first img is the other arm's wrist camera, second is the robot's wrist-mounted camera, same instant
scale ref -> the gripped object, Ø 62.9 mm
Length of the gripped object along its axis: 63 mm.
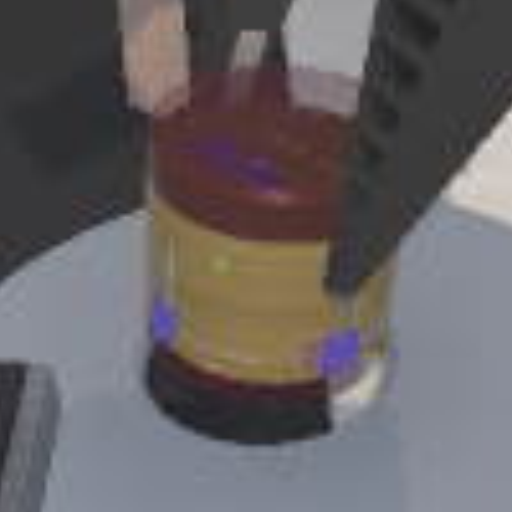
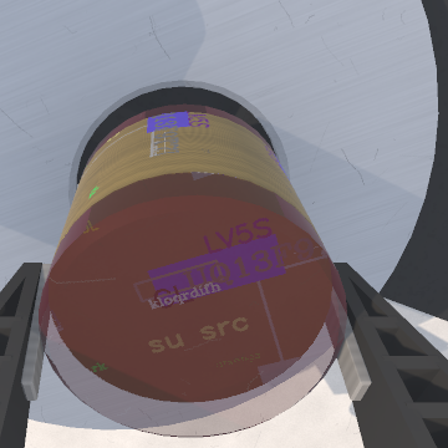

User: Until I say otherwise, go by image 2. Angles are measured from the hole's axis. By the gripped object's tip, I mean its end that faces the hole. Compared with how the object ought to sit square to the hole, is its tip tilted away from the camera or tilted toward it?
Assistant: Toward it

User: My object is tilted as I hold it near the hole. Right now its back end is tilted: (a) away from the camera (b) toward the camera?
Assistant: a

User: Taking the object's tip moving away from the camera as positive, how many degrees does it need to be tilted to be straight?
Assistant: 5°

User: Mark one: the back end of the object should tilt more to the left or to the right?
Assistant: right

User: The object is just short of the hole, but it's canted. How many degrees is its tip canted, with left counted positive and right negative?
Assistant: -4°

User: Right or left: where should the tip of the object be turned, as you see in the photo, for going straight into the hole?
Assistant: left
